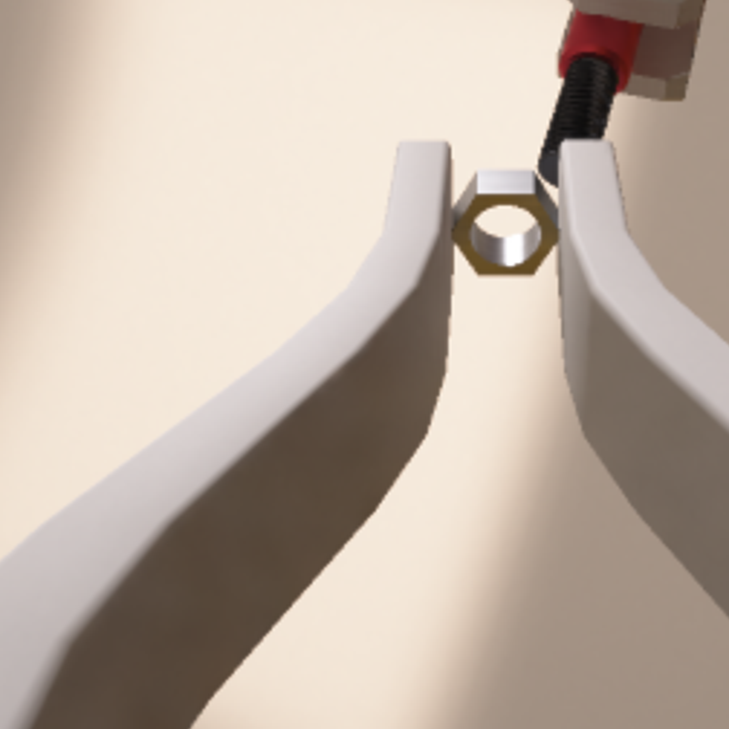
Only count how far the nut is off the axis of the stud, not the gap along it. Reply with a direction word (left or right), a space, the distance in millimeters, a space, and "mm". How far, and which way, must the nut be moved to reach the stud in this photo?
right 4.6 mm
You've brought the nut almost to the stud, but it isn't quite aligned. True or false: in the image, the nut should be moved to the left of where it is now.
False
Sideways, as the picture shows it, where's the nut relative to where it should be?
Too far left
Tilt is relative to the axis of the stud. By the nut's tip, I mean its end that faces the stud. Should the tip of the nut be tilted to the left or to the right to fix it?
The tip should be tilted to the right.
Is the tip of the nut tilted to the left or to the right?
The tip is tilted to the left.
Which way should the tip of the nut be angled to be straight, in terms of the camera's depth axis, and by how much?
Toward the camera, 23°
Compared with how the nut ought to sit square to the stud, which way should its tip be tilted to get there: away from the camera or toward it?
Toward it
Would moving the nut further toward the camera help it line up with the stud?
Yes
